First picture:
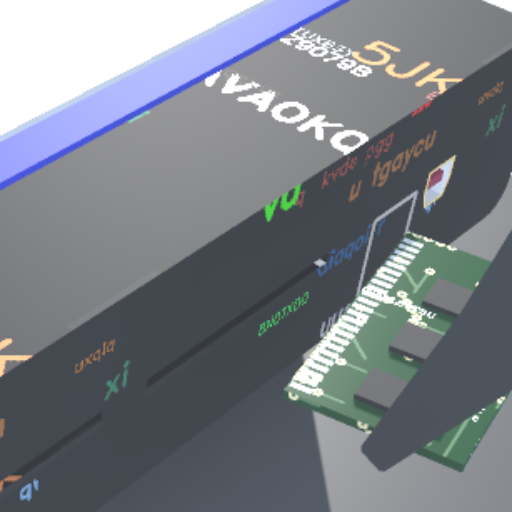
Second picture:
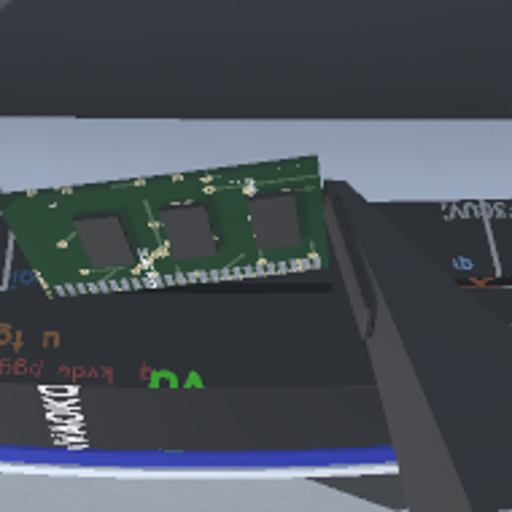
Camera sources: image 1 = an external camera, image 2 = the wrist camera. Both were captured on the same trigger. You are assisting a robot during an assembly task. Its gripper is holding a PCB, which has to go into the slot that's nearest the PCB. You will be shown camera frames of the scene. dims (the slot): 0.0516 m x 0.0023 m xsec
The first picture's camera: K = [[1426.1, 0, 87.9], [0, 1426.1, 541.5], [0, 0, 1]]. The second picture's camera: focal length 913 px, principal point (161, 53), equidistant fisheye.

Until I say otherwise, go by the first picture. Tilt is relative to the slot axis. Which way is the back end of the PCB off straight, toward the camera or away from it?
Away from the camera, by 9°.

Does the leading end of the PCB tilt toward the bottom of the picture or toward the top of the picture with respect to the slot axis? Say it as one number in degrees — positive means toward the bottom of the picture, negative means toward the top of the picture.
7

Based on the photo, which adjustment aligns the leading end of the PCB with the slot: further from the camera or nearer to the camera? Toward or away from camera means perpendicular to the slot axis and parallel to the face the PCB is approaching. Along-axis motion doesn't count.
further

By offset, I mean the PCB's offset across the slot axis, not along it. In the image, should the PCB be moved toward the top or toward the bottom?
Bottom

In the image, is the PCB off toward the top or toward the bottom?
Top

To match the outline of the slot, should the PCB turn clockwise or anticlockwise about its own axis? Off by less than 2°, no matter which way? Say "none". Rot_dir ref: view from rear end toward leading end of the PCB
none
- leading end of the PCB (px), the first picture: (348, 308)
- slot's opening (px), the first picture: (244, 318)
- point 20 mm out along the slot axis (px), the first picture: (338, 371)
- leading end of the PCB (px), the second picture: (186, 281)
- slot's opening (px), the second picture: (204, 286)
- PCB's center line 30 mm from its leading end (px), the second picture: (152, 179)
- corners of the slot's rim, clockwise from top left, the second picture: (75, 279), (331, 280), (333, 290), (74, 289)
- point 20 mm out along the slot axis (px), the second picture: (208, 229)
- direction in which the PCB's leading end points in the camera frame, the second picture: [0.19, 0.71, 0.68]
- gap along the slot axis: 17.1 mm
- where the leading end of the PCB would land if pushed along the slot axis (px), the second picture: (184, 327)
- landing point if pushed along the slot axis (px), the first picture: (266, 264)
